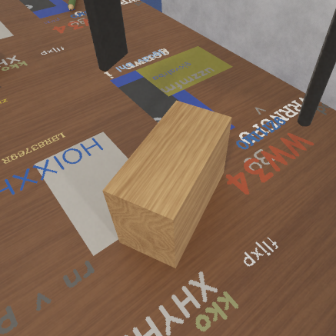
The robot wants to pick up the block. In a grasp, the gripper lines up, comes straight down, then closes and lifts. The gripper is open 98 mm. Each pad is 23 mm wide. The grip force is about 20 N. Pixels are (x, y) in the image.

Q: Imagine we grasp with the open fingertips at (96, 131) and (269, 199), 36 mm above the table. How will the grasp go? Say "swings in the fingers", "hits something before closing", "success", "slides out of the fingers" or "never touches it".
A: success
